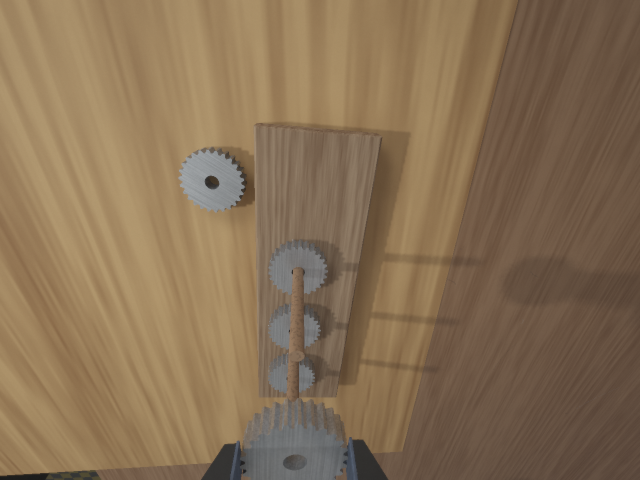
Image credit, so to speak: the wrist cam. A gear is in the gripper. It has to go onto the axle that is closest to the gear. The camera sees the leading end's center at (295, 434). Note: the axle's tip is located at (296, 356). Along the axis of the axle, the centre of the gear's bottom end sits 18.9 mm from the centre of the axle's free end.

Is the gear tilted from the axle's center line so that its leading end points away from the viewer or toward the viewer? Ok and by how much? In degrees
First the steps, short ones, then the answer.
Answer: Leading end at (295, 434)
10 mm back along its center line: (295, 474)
If it were straight, that would be at (294, 477)
The difference has a component of 2.3 px toward the viewer
At about 2.05 px/mm, that's 2.3 / 2.05 = 1.1 mm
Its back end leans asin(1.1 / 10) = 6° that way, so its leading end points away from the viewer
Answer: 6° away
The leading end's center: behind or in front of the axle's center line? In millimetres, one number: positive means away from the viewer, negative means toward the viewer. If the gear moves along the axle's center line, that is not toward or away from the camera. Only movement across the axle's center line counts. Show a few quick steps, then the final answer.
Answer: Leading end at (295, 434), axle at (296, 356)
Gap along the axis ≈ 18.9 mm
Pushed straight on, it lands at (296, 374)
Its miss has a component of 18.4 px away from the viewer
Scale that way ≈ 2.07 px/mm
Offset = 18.4 / 2.07 = 8.9 mm
Answer: 8.9
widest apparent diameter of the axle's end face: 16 px
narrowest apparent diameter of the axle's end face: 11 px
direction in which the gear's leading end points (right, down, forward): [-0.07, -0.36, 0.93]
